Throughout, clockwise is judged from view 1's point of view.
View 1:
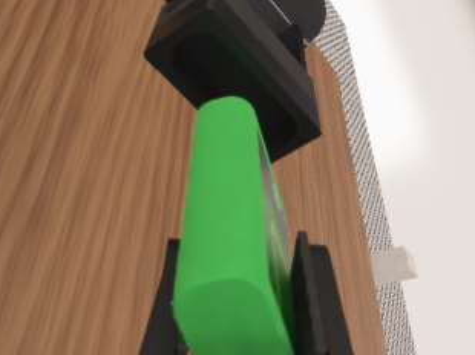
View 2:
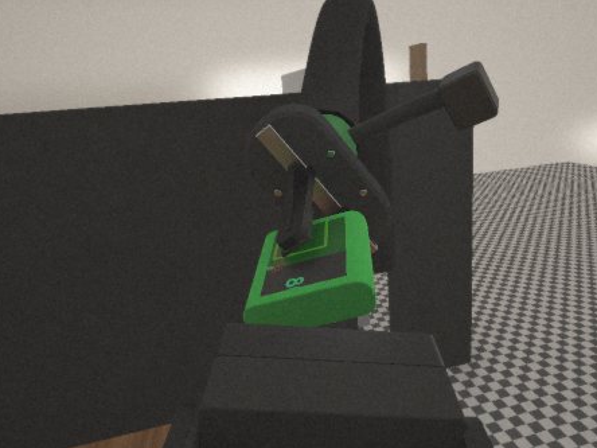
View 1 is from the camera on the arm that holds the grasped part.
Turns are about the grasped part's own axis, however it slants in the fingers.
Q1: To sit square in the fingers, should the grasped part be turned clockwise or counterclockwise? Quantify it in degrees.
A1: Clockwise, 21°
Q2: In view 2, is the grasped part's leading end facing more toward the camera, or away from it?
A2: Toward
